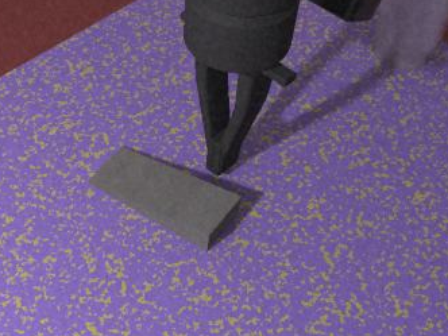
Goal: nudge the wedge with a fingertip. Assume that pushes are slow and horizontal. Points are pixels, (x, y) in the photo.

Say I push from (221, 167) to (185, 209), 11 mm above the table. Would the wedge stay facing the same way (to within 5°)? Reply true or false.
false
